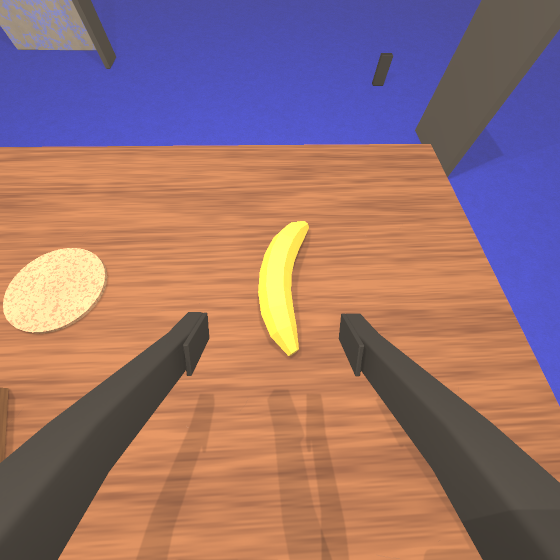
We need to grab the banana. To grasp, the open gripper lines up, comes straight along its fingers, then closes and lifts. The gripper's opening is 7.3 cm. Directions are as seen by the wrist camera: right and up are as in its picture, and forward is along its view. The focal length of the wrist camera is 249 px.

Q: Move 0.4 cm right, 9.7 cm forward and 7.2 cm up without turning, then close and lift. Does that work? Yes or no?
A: No

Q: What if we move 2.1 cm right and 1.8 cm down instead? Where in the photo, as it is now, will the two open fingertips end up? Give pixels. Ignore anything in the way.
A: [247, 358] and [377, 358]

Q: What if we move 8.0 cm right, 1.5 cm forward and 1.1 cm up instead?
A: [345, 303] and [462, 304]

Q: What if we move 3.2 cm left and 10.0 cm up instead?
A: [150, 145] and [282, 148]

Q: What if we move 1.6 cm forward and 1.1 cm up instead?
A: [216, 303] and [333, 304]
